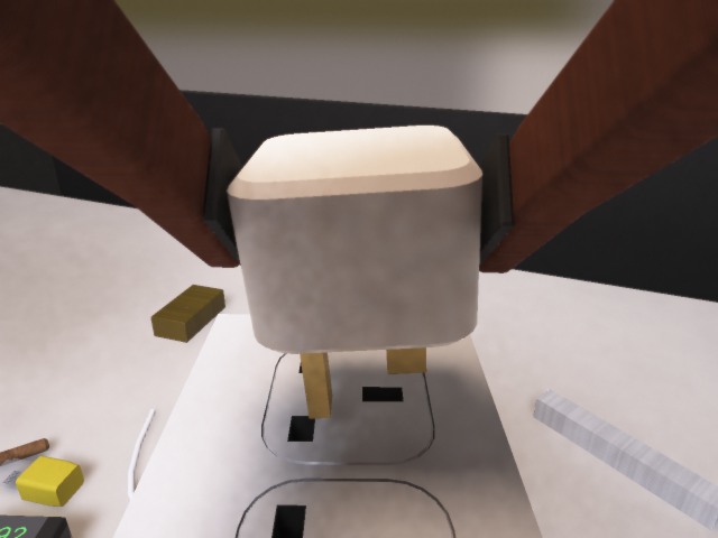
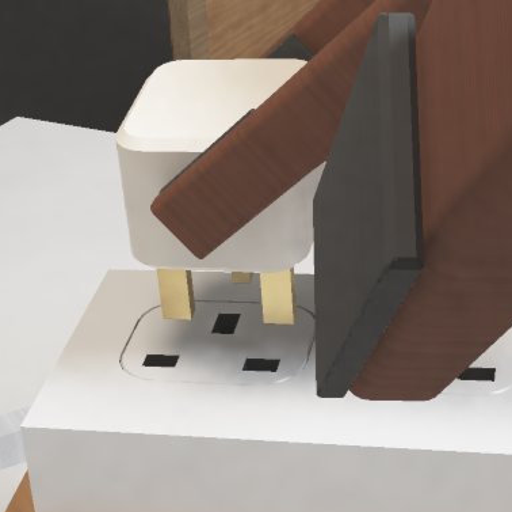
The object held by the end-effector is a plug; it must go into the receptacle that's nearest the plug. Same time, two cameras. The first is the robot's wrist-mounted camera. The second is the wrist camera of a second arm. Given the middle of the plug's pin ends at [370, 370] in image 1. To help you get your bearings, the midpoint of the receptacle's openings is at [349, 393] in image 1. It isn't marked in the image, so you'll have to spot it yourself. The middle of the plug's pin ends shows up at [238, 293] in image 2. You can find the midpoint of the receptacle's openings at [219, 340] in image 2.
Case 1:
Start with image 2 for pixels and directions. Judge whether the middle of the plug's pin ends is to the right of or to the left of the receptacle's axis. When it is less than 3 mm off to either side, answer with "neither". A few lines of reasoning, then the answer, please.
Leading end at [238, 293], receptacle at [219, 340]
Gap along the axis ≈ 9.4 mm
Pushed straight in, it lands at [240, 330]
Its miss has a component of 22.3 px to the right
Scale that way ≈ 4.55 px/mm
Offset = 22.3 / 4.55 = 4.9 mm
=> Right

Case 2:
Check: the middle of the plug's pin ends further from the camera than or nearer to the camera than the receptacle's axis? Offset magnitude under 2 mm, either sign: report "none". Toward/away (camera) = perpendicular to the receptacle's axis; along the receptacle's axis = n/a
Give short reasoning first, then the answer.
Image 2: leading end at [238, 293], receptacle at [219, 340]
Image 1: leading end at [370, 370], receptacle at [349, 393]
Let g be the gap along the axis, d the offset away from image 2's camera, and s the offset to the right in image 2
s ≈ 4.9 mm
In image 2 it looks 9.9 mm out along the axis: 0.87 g + 0.5 d = 9.9
In image 1 it looks 4.5 mm across the axis (right is positive): 0.98 d + 0.22 s = 4.5
Solving: g = 9.4 mm, d = 3.5 mm
=> Further

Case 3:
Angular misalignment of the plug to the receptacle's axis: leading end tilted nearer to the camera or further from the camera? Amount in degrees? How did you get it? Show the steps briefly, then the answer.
If it were straight, the plug would be seen about 62° from end-on
It's seen about 57° from end-on
Its rear end leans 62 - 57 = 5° nearer to the camera, so its leading end points further from the camera
=> 5° further

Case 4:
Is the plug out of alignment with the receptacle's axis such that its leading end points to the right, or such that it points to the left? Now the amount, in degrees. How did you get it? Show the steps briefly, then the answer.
Leading end at [238, 293]
30 mm back along its center line: [227, 171]
If it were straight, that would be at [228, 165]
The difference has a component of 2.3 px to the left
At about 4.86 px/mm, that's 2.3 / 4.86 = 0.5 mm
Its rear end leans asin(0.5 / 30) = 1° that way, so its leading end points to the right
=> 1° right
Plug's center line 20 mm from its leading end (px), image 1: [364, 286]
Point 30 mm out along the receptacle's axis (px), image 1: [350, 274]
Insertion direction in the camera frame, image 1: [-0.01, 0.90, 0.44]
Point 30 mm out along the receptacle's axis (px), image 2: [209, 216]
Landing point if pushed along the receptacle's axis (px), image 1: [369, 406]

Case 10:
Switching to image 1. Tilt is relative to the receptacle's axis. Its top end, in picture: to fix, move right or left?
right

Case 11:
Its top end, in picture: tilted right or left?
left

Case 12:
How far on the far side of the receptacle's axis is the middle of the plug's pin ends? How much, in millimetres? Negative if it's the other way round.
-3.9
